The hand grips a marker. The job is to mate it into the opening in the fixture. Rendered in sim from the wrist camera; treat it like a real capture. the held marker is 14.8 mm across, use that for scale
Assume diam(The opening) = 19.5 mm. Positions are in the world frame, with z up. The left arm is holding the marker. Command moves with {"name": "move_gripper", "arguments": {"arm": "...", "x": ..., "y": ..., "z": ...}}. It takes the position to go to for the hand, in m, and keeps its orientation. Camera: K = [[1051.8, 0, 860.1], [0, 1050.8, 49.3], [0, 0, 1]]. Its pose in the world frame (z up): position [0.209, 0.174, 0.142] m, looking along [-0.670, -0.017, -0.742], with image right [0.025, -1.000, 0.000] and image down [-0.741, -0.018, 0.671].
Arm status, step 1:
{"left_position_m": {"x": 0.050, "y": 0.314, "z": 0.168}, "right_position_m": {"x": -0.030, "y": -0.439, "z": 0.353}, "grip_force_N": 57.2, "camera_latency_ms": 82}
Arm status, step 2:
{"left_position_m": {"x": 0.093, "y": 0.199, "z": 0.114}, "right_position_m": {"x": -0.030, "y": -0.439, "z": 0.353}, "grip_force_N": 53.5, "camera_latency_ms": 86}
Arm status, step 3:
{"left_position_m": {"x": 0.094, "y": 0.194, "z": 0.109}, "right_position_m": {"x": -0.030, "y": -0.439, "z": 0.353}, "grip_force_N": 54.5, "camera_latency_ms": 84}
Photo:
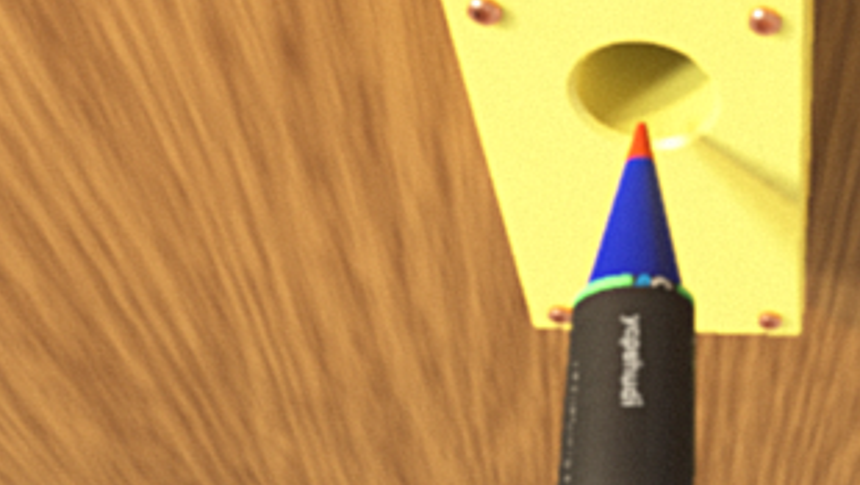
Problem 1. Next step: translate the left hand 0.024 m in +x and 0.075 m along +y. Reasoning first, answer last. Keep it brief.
Now at {"x": 0.094, "y": 0.194, "z": 0.109}
Move by {"x": 0.024, "y": 0.075, "z": 0.000}
x: 0.094 + 0.024 = 0.118
y: 0.194 + 0.075 = 0.269
z: 0.109 + 0.000 = 0.109
So: {"name": "move_gripper", "arguments": {"arm": "left", "x": 0.118, "y": 0.269, "z": 0.109}}
